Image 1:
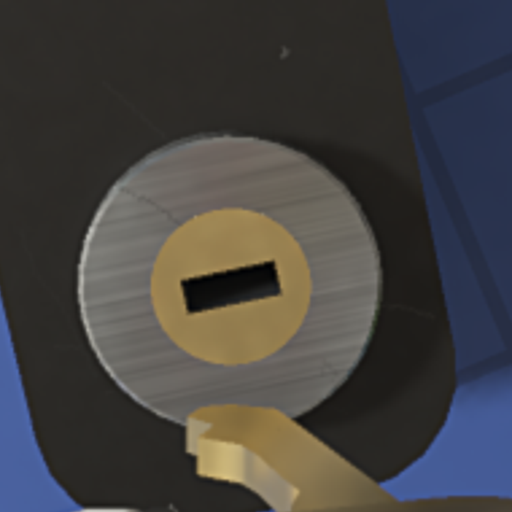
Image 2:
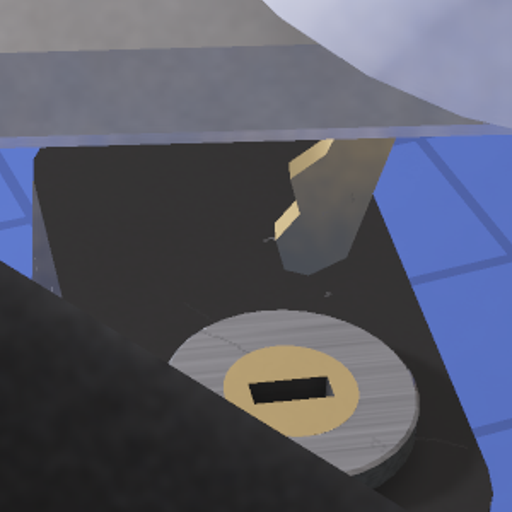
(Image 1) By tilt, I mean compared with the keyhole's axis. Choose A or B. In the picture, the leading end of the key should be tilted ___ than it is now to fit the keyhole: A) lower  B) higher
B
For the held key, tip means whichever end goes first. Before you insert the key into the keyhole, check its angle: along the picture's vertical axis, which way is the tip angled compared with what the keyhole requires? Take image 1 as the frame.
Down
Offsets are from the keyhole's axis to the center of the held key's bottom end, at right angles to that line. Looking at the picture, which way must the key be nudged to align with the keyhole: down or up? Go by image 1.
Up
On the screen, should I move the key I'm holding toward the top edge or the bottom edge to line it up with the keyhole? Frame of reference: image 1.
top
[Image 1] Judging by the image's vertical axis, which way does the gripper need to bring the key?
Up
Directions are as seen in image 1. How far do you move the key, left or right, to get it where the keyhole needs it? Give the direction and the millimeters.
1.4 mm right
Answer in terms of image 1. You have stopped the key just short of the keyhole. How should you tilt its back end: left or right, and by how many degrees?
Left, 14°
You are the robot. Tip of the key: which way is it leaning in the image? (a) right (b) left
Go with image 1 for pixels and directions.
b
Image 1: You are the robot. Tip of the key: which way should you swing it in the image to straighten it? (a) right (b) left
a
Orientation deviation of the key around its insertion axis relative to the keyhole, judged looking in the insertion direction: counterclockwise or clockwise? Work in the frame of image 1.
clockwise
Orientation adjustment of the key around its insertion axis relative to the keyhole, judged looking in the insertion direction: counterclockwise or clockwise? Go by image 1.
counterclockwise
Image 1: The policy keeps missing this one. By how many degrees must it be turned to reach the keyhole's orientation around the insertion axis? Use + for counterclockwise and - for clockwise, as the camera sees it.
11°
